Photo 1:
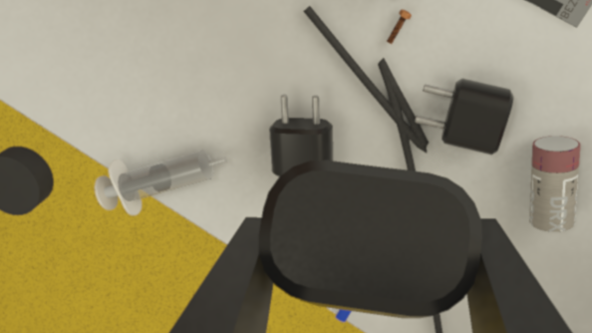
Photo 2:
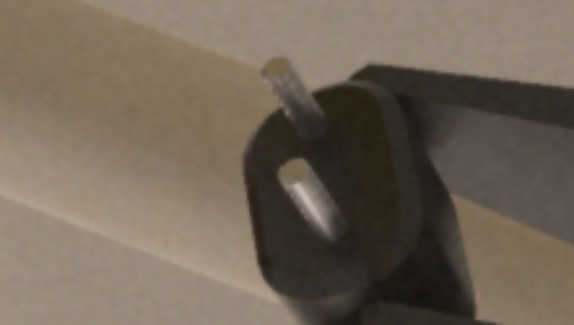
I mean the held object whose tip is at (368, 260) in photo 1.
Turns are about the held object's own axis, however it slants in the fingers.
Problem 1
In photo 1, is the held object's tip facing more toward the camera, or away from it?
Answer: away
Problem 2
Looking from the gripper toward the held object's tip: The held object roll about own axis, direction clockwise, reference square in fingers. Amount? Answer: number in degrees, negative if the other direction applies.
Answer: 7
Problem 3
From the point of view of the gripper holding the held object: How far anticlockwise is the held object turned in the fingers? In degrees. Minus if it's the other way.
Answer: -7
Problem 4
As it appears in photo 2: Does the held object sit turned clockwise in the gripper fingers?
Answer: no
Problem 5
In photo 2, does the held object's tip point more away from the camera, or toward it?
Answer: toward
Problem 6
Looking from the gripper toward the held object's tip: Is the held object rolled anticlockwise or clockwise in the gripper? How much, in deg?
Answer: 7° clockwise
